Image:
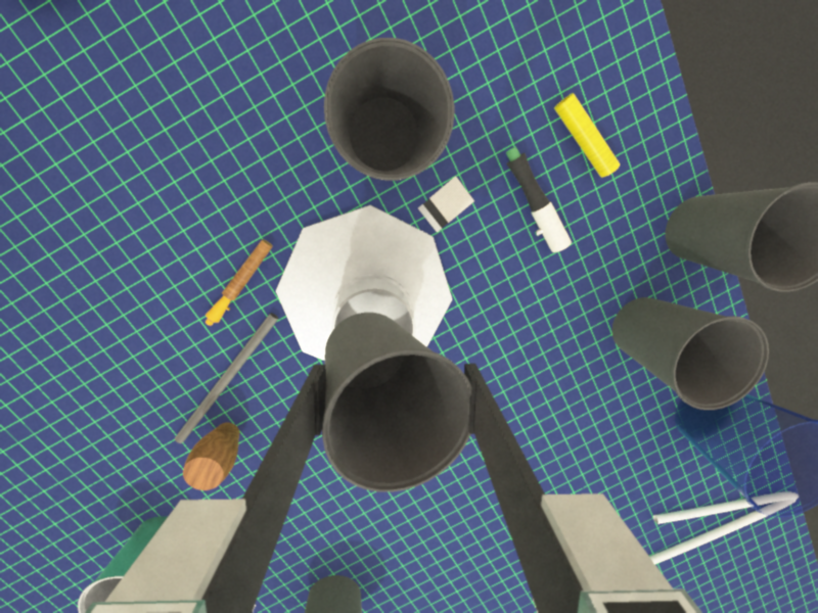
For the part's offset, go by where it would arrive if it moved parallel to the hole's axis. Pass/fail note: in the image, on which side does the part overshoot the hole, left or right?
Left

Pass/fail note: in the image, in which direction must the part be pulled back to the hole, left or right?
Right

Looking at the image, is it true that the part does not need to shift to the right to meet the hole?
No

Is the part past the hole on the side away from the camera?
Yes

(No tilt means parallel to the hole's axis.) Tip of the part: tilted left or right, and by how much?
Left by 11°

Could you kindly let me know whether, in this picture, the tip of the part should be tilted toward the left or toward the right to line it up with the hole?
The tip should be tilted toward the right.
